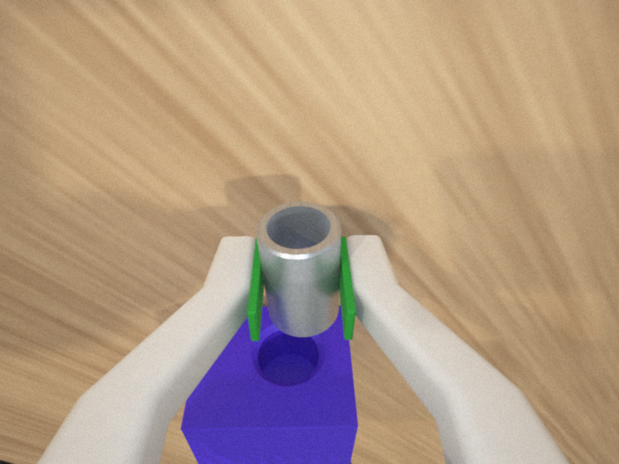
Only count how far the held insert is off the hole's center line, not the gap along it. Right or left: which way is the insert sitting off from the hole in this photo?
right

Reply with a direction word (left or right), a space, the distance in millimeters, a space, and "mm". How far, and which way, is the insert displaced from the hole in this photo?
right 4.9 mm

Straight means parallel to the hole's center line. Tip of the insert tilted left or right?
Right

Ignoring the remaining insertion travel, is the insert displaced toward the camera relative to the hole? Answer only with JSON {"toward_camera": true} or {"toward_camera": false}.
{"toward_camera": true}
